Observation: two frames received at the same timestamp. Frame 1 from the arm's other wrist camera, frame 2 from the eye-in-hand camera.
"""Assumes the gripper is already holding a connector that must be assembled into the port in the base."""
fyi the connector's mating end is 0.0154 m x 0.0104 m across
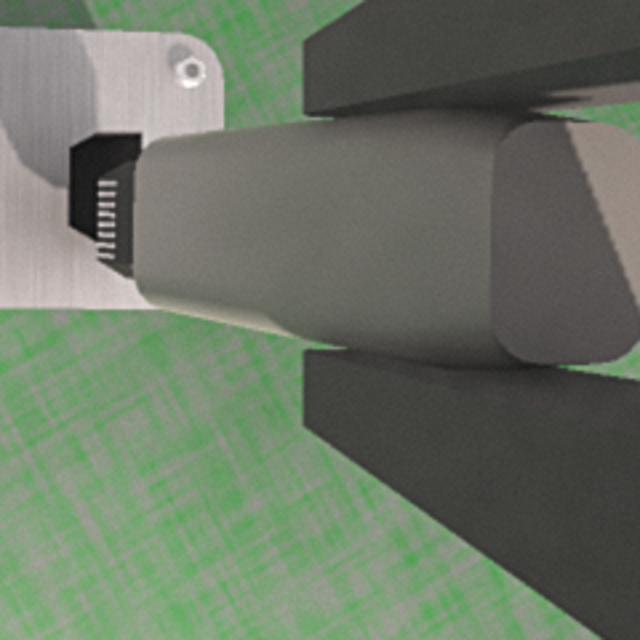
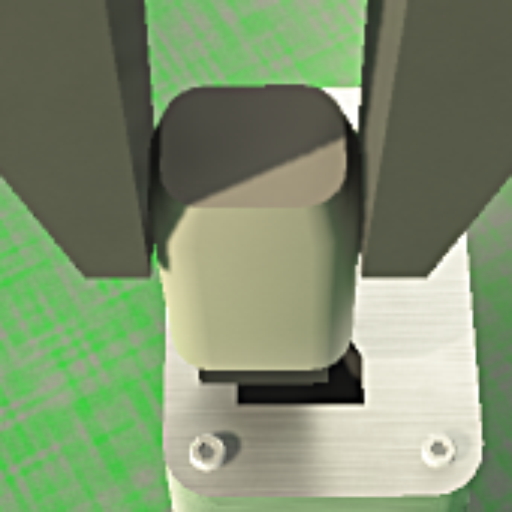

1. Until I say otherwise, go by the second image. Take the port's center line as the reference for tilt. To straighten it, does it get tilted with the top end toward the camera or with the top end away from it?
Top away
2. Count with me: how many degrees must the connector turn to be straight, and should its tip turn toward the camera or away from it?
3 degrees, toward the camera.
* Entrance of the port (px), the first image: (105, 187)
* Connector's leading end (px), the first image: (133, 220)
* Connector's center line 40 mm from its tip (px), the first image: (434, 235)
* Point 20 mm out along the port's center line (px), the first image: (200, 183)
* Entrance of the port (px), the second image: (299, 365)
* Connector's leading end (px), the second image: (264, 344)
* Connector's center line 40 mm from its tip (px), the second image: (255, 193)
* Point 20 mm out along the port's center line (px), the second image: (302, 293)
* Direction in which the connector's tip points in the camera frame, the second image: [0.03, 0.45, 0.89]
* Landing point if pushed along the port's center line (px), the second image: (264, 366)
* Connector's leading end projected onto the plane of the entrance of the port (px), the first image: (106, 219)
